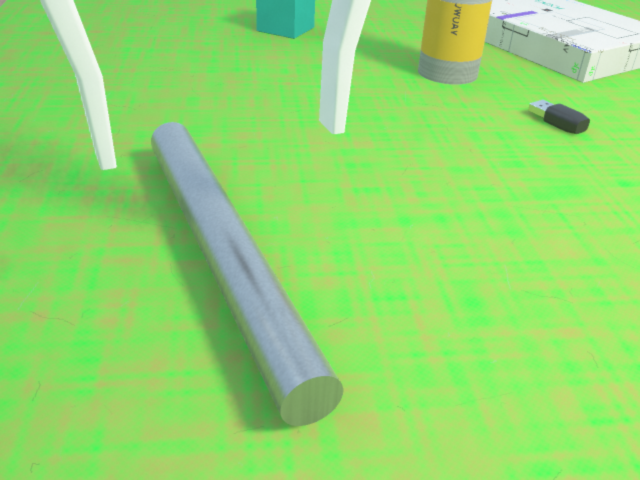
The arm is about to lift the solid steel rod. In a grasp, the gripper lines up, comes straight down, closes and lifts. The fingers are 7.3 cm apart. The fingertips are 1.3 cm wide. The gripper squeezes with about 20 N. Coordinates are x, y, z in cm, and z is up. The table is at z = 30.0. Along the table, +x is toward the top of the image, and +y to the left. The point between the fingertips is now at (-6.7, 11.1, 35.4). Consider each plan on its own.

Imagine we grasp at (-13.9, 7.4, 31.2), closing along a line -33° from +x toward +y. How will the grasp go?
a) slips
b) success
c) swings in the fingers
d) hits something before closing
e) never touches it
a

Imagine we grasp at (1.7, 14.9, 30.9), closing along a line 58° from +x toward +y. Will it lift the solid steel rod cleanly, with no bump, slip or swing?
No

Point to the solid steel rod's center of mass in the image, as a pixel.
(223, 237)

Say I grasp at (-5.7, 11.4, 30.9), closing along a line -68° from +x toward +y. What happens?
It's held firmly, and lifts cleanly.

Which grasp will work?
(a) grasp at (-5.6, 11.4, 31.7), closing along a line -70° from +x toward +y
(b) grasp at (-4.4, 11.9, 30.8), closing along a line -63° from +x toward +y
(b)

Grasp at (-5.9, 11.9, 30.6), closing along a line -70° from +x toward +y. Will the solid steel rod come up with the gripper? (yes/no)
yes

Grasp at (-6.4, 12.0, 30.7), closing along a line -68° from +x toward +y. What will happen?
It's held firmly, and lifts cleanly.

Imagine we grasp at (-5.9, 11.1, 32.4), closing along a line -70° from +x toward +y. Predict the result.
The fingers miss it, and close on air.

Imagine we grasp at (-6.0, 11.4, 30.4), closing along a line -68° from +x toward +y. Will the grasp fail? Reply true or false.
false

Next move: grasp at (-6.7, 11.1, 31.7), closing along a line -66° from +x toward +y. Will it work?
No.
